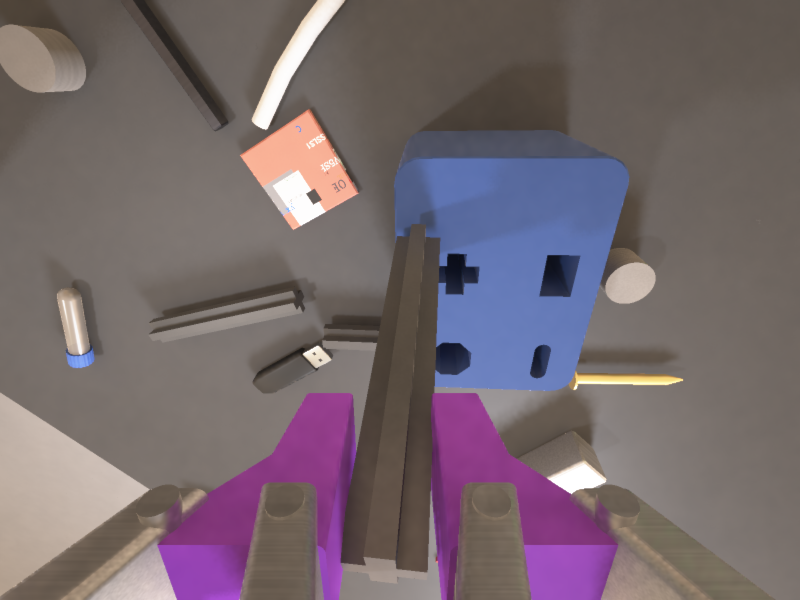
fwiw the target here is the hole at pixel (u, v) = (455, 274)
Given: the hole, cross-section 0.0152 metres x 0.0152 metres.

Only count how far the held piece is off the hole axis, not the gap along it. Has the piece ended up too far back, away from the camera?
No
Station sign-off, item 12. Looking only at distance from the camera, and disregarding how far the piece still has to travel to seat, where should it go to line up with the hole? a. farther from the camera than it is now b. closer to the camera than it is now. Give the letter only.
a
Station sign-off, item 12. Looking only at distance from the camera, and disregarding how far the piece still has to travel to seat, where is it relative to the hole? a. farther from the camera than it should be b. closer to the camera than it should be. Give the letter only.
b
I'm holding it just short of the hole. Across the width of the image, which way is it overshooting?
To the left.
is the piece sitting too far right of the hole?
no
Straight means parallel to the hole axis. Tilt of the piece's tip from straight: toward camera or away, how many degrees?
Toward, 12°
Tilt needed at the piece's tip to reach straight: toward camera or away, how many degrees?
Away, 12°
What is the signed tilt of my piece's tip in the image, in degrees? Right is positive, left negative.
3°
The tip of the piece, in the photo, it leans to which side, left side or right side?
right
